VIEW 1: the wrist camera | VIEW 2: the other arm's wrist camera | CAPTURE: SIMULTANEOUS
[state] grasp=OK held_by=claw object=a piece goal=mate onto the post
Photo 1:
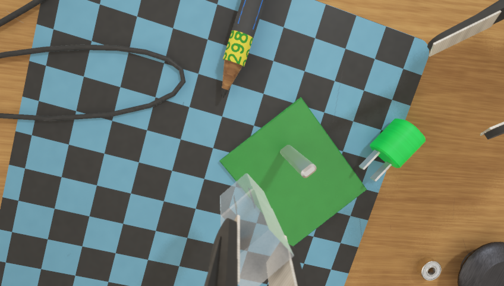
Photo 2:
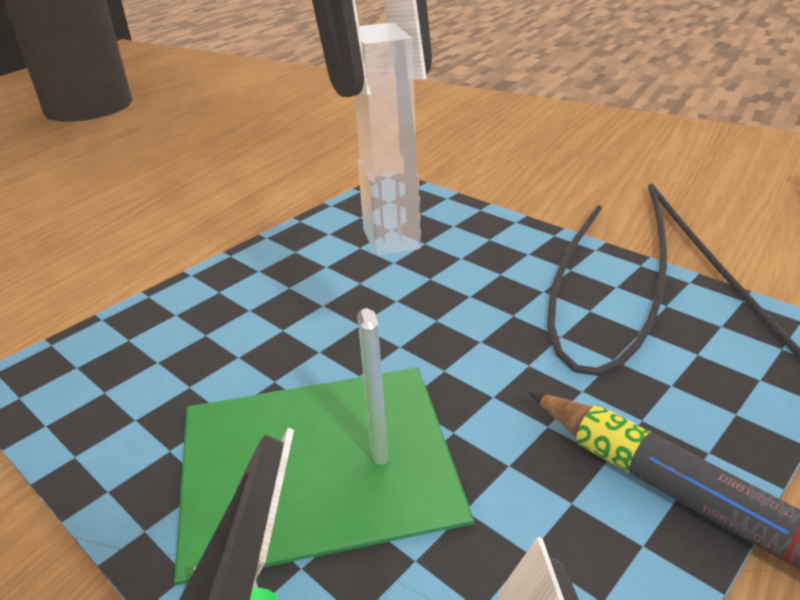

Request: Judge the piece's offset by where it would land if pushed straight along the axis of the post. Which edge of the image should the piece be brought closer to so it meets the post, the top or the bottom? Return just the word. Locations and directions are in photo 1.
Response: top

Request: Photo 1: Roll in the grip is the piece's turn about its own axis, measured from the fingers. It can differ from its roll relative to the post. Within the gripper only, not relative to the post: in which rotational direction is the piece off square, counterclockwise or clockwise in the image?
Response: Clockwise

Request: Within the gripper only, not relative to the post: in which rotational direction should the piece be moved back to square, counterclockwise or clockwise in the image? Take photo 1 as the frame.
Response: Counterclockwise

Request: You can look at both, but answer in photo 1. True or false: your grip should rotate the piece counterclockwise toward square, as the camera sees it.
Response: True

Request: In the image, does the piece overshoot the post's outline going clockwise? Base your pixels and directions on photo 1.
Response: No.

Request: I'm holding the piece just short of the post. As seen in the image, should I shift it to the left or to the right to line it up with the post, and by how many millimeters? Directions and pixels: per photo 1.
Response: To the right, 36.1 mm

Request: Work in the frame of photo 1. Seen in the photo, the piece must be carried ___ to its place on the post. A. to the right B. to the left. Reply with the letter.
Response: A

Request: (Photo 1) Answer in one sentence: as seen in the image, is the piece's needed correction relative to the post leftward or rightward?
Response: Its needed correction is rightward.
